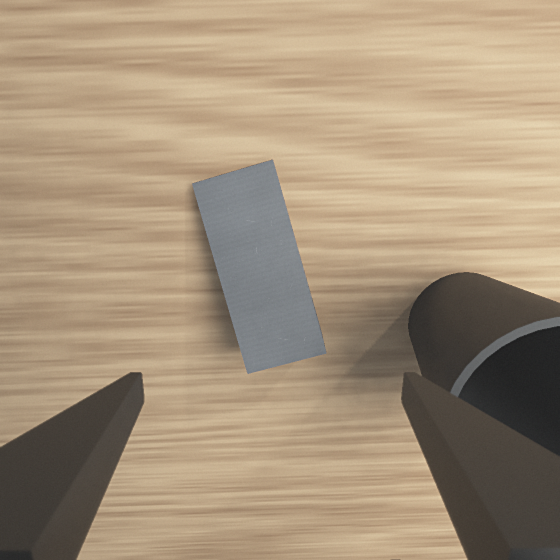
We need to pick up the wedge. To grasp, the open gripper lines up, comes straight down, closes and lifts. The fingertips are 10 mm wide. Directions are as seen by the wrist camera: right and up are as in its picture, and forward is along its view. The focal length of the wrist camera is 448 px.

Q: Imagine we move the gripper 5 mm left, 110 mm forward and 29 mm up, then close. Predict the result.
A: It's held firmly, and lifts cleanly.

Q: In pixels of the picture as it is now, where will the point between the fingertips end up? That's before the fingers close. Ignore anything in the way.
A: (266, 281)

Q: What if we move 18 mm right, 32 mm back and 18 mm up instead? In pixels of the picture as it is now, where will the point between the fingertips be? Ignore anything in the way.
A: (358, 333)

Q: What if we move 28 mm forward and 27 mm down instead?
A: (274, 444)

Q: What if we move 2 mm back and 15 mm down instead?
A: (273, 441)

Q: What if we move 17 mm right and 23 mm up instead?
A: (334, 302)
